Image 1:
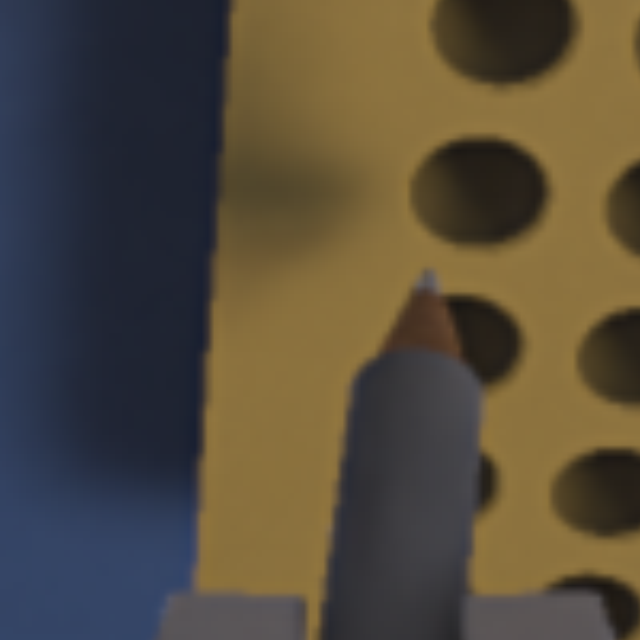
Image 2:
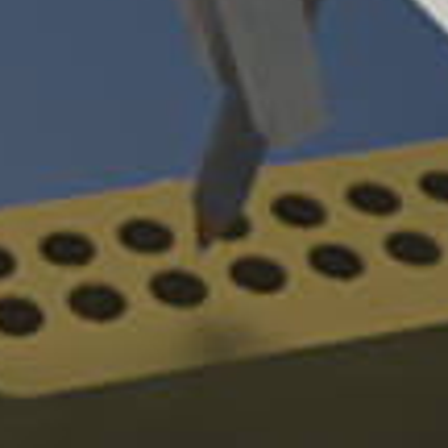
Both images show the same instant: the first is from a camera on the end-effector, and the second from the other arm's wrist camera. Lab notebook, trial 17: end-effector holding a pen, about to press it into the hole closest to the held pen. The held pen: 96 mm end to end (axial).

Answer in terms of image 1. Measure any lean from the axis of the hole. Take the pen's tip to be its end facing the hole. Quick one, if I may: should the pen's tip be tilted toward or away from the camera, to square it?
Away
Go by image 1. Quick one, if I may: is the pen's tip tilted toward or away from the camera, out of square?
Toward
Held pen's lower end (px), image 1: [428, 273]
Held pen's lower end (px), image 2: [197, 257]
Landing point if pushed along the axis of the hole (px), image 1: [426, 196]
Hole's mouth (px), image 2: [179, 287]
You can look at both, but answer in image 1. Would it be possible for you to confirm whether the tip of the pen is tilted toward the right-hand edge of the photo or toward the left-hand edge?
It is tilted toward the right-hand edge.
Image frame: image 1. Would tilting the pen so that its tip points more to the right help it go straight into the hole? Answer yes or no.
no
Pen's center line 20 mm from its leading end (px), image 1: [410, 455]
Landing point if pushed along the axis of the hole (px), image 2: [189, 301]
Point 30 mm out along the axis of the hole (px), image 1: [492, 433]
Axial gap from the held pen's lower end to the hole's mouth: 10.7 mm
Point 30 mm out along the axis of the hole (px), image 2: [201, 160]
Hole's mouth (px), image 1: [477, 196]
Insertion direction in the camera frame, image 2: [-0.01, 0.74, 0.67]
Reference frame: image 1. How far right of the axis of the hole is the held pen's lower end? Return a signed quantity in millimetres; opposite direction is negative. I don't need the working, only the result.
-4.3
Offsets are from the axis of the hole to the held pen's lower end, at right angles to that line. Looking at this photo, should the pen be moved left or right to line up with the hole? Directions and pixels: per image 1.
It should be moved right.
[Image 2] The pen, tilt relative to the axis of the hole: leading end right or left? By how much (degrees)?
7° left
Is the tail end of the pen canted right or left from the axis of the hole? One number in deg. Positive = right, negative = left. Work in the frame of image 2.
7
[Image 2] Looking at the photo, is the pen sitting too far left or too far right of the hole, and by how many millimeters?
Too far right, 2.4 mm
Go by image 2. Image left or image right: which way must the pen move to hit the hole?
Image left
